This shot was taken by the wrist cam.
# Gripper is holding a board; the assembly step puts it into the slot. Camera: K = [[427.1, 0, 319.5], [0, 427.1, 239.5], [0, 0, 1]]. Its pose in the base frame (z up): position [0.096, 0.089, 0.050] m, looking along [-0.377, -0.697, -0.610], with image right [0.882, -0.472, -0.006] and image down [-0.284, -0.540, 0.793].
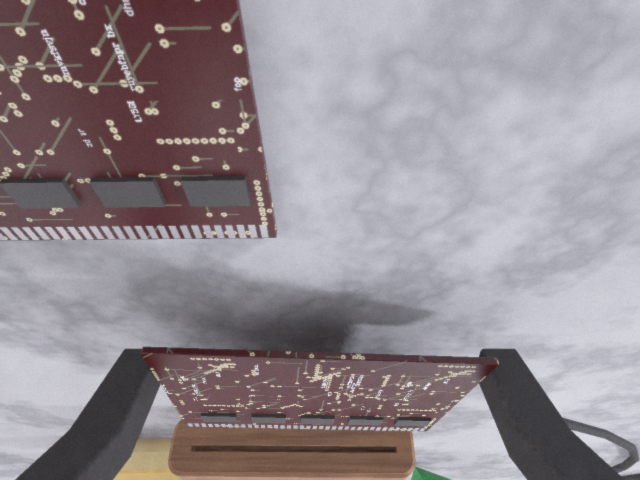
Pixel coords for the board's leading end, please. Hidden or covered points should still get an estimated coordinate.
[309, 426]
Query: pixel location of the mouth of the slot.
[293, 448]
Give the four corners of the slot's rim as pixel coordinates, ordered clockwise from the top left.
[195, 445], [393, 446], [393, 452], [193, 451]
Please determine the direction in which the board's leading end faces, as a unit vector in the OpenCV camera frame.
[-0.08, 0.61, 0.79]
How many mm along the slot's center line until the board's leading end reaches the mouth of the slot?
Can't tell exactly when looking along the axis: about 16 to 34 mm. A look from the side would settle it.
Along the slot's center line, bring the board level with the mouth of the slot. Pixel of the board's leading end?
[310, 447]
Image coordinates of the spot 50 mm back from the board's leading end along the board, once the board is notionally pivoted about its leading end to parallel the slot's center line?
[304, 367]
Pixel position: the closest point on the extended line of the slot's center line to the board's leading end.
[289, 428]
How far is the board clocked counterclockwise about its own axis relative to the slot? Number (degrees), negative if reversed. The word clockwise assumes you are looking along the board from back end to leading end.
0.3
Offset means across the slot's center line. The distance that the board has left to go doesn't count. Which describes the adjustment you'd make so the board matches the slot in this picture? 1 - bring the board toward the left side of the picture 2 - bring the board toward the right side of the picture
1
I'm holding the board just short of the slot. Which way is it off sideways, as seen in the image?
Right.
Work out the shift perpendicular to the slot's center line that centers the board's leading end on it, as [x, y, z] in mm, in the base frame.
[-5.4, 2.9, 0.5]
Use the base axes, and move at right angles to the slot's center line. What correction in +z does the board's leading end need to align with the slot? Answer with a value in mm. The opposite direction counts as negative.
1
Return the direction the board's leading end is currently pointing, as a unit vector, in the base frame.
[-0.54, -0.84, 0.00]
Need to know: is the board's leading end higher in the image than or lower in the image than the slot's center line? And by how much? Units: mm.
0 mm
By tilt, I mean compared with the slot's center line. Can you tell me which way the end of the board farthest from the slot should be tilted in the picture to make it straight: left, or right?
Left
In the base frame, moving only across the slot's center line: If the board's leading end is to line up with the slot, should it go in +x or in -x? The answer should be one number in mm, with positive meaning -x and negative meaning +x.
5
